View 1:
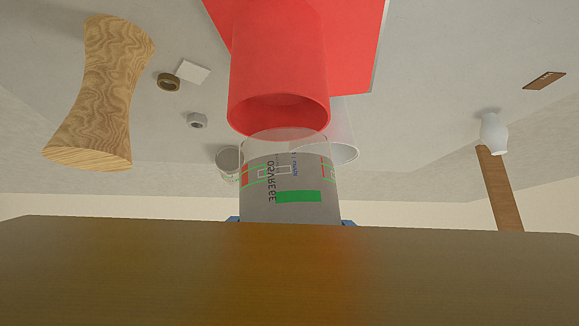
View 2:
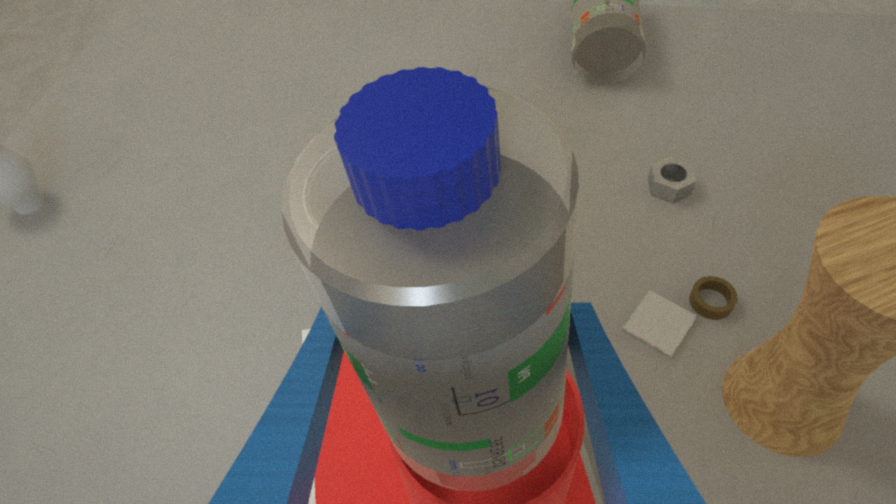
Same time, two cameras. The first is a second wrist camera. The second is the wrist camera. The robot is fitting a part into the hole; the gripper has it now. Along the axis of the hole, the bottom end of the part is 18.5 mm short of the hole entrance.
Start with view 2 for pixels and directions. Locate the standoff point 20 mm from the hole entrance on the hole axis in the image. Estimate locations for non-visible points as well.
(483, 386)

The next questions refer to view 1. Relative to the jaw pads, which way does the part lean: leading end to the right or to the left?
left

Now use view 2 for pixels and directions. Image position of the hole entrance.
(484, 413)

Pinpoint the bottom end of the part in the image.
(473, 402)

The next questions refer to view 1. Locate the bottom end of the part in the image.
(284, 145)

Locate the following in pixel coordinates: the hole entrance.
(279, 121)

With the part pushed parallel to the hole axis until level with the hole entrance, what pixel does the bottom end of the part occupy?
(284, 117)

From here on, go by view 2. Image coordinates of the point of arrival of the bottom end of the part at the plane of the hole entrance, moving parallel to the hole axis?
(474, 426)

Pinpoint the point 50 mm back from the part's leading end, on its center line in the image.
(455, 313)

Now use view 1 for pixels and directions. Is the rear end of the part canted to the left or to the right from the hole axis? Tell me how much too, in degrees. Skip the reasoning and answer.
right, 3°

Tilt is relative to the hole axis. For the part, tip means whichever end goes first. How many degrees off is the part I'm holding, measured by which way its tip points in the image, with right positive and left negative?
-3°

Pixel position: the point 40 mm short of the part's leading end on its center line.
(289, 215)

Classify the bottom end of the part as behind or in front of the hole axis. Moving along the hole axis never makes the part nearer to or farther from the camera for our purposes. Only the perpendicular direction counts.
in front

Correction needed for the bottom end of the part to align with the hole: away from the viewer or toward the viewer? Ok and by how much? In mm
away, 4.4 mm
